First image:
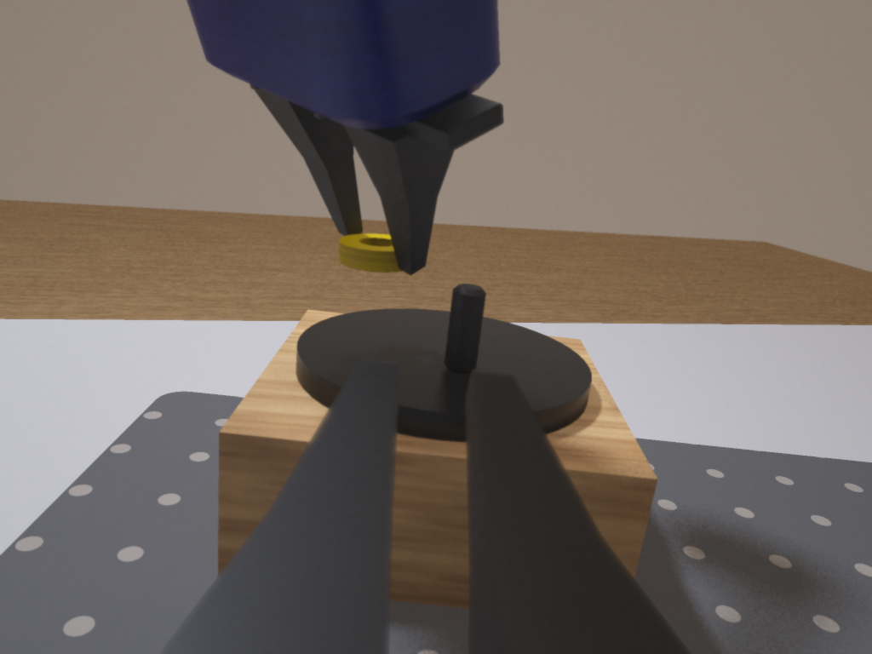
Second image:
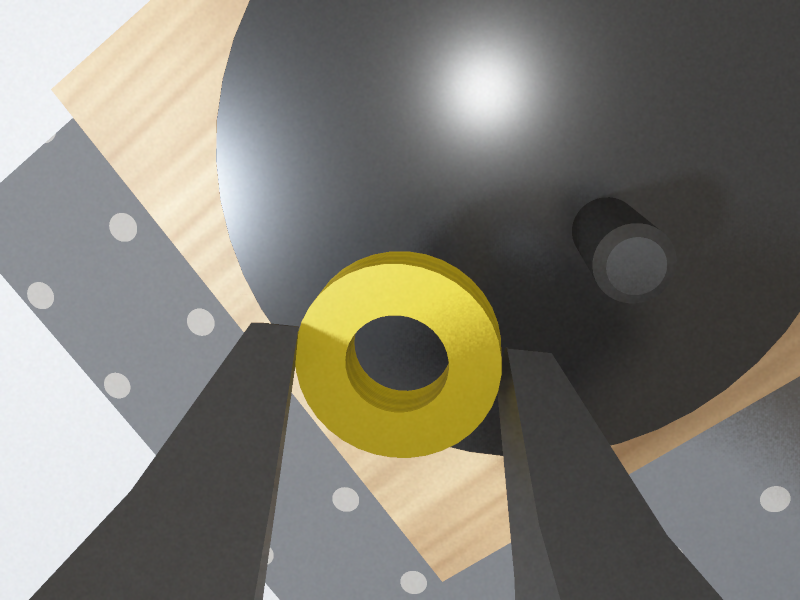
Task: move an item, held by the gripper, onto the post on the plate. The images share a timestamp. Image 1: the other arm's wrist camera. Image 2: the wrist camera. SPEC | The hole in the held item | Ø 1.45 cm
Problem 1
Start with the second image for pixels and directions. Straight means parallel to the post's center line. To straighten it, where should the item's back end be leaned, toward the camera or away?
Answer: It should be leaned toward the camera.
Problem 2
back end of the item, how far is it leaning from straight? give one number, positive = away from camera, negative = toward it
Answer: +2°
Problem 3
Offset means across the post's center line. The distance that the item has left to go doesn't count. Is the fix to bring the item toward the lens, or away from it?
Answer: Toward the lens, 6.0 mm.
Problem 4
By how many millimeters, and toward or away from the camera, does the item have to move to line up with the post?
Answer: 6.0 mm toward the camera.
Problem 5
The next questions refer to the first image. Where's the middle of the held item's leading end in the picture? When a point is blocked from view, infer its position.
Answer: (378, 262)
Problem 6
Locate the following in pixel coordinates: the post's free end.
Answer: (470, 286)
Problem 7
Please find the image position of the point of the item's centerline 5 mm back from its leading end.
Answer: (378, 248)
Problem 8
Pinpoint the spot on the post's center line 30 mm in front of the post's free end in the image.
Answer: (480, 201)
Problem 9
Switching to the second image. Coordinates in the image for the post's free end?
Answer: (636, 266)
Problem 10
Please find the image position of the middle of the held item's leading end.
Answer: (402, 345)
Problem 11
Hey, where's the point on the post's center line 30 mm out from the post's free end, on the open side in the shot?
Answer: (689, 328)
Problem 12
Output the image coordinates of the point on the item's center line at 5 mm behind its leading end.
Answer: (398, 358)
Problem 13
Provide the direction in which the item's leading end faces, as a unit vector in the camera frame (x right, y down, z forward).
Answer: [0.12, -0.29, 0.95]
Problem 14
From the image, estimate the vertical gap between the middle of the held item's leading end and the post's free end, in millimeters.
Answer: 2.9
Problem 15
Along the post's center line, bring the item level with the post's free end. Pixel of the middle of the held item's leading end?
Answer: (404, 339)
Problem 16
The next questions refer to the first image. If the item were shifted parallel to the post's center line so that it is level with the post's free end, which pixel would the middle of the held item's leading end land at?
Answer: (377, 270)
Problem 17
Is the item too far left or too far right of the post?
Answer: left
